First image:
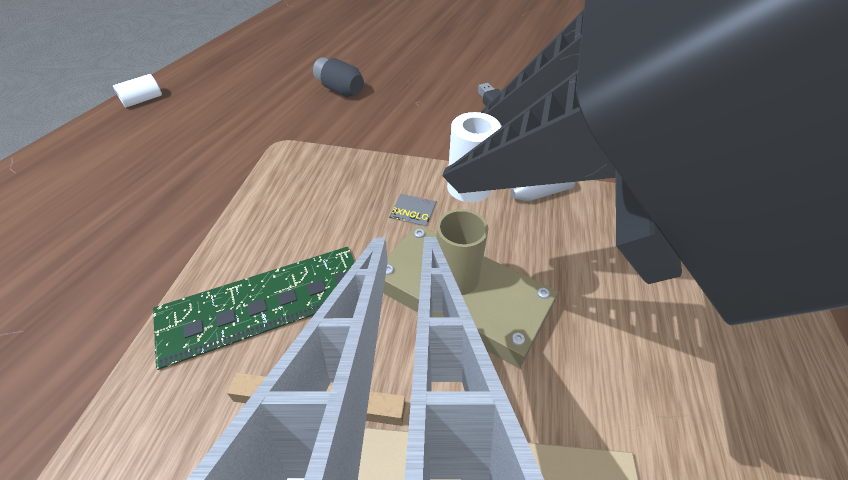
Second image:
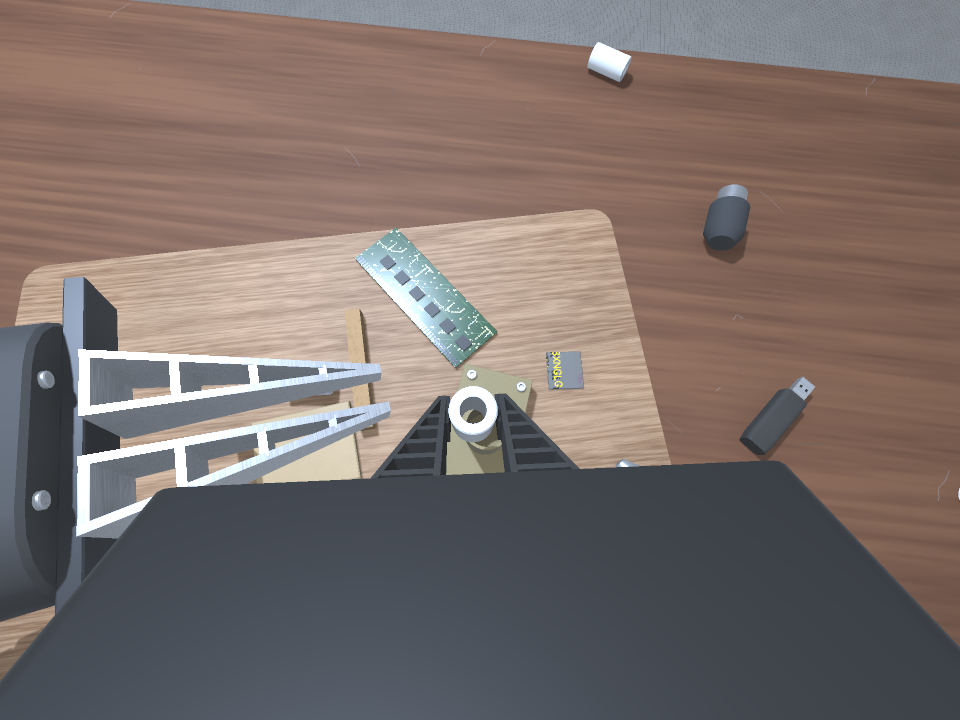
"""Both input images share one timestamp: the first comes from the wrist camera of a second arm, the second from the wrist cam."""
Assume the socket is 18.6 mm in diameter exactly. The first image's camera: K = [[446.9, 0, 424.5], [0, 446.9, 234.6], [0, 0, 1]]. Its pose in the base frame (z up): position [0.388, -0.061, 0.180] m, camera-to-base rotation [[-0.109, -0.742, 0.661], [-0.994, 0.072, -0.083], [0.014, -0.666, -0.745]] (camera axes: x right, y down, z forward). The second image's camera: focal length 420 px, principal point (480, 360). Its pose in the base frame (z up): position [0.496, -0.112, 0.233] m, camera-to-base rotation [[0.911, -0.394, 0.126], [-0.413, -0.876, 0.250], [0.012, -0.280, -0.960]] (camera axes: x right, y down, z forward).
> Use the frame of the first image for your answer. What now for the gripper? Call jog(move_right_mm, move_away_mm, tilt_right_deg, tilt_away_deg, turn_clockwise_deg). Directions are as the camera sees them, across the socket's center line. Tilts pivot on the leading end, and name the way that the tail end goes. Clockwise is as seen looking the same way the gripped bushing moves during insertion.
jog(-0.9, 6.3, 0, 0, 0)
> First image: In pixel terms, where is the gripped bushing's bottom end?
(469, 186)
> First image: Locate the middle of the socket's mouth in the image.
(462, 227)
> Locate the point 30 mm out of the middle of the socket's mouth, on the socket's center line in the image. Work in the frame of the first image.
(468, 171)
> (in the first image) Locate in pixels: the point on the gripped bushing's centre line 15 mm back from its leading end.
(473, 152)
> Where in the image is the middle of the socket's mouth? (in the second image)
(486, 425)
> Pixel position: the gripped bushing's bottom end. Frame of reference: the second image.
(472, 421)
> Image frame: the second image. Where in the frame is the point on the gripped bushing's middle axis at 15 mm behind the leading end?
(473, 415)
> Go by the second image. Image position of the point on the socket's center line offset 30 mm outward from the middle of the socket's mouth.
(489, 415)
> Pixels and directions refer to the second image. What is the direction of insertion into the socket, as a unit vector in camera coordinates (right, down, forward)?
[-0.01, 0.28, 0.96]
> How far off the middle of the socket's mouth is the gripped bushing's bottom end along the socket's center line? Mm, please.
28.0 mm
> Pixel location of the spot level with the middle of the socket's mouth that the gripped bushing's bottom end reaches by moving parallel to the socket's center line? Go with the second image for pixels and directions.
(473, 430)
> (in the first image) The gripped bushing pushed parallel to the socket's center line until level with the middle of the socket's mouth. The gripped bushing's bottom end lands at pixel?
(463, 238)
